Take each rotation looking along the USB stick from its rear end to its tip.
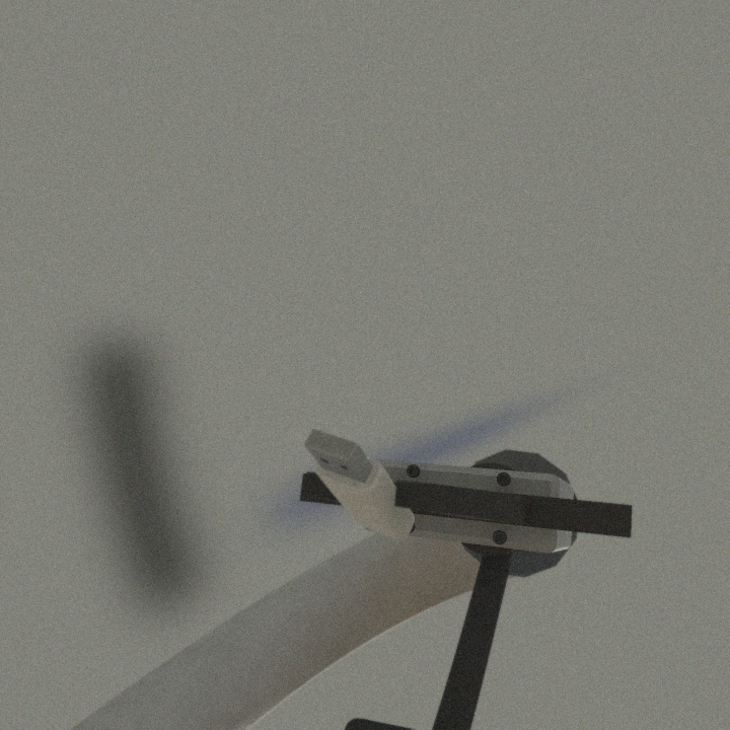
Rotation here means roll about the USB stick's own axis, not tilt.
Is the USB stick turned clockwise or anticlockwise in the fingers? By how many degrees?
Anticlockwise, 13 degrees
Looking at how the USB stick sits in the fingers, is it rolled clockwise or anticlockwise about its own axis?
Anticlockwise
